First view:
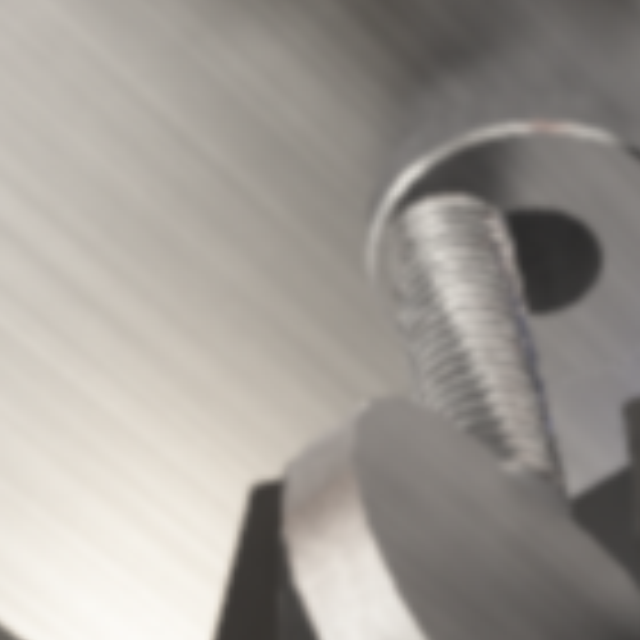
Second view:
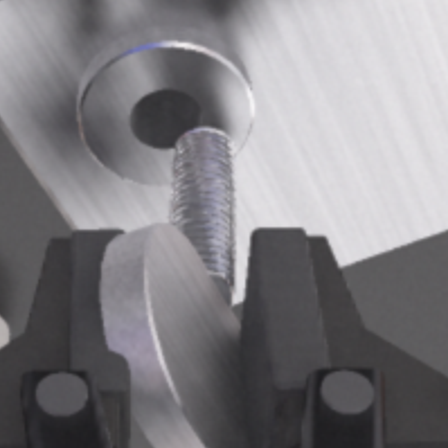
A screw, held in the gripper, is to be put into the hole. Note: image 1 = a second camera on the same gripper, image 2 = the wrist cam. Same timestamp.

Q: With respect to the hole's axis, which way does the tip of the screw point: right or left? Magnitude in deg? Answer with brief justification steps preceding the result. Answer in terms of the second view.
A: Tip at (204, 151)
30 mm back along its center line: (197, 322)
If it were straight, that would be at (222, 323)
The difference has a component of 24.5 px left
At about 9.35 px/mm, that's 24.5 / 9.35 = 2.6 mm
Its tail end leans asin(2.6 / 30) = 5° that way, so its tip points right
=> 5° right
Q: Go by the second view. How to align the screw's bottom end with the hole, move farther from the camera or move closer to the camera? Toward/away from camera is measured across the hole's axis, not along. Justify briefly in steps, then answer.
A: The second view: tip at (204, 151), hole at (166, 120)
The first view: tip at (448, 241), hole at (534, 262)
Let g be the gap along the axis, d the offset away from the second view's camera, and s the offset to the right in the second view
s ≈ 4.5 mm
In the second view it looks 4.2 mm out along the axis: 0.59 g + 0.81 d - 0.02 s = 4.2
In the first view it looks -1.8 mm out along the axis: 0.62 g - 0.77 d + 0.18 s = -1.8
Solving: g = 1.2 mm, d = 4.4 mm
=> closer
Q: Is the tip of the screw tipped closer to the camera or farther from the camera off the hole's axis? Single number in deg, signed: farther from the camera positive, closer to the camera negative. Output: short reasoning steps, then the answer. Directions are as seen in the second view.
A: If it were straight, the screw would be seen about 38° from end-on
It's seen about 37° from end-on
Its tail end leans 38 - 37 = 1° closer to the camera, so its tip points farther from the camera
=> 1
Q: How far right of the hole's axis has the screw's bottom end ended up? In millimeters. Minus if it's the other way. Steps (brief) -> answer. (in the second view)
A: Tip at (204, 151), hole at (166, 120)
Gap along the axis ≈ 1.2 mm
Pushed straight in, it lands at (204, 145)
Its miss has a component of 36.0 px right
Scale that way ≈ 8.05 px/mm
Offset = 36.0 / 8.05 = 4.5 mm
=> 4.5
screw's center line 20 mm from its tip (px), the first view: (487, 445)
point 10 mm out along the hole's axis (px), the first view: (543, 360)
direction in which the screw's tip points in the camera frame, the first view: [-0.09, -0.70, 0.71]
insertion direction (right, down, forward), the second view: [0.00, -0.71, 0.70]
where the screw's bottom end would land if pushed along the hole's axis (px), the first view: (447, 230)
